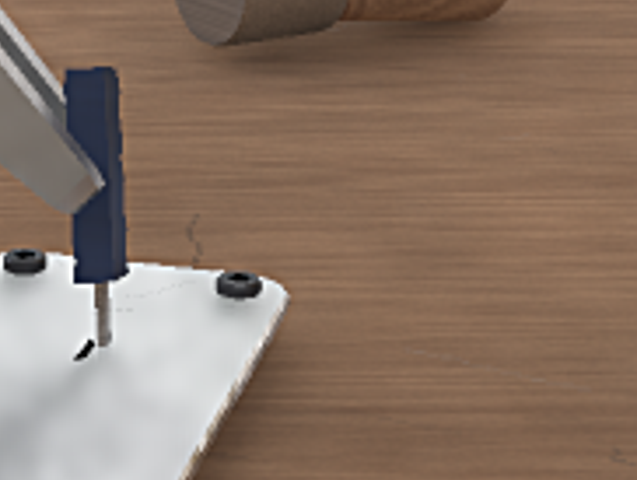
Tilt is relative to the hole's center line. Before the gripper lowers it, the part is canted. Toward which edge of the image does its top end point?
Left

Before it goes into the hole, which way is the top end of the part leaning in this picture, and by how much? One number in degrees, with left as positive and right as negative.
4°

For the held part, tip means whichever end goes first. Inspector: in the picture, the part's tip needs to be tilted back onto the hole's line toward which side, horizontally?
Left

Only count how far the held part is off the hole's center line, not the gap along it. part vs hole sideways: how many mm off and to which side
2.0 mm, right

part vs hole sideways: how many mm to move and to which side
2.0 mm, left

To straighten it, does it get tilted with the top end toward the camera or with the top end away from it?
Top toward

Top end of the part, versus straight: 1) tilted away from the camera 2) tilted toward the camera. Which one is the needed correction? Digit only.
2

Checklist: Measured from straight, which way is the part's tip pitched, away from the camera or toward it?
The tip is pitched 16° toward the camera.
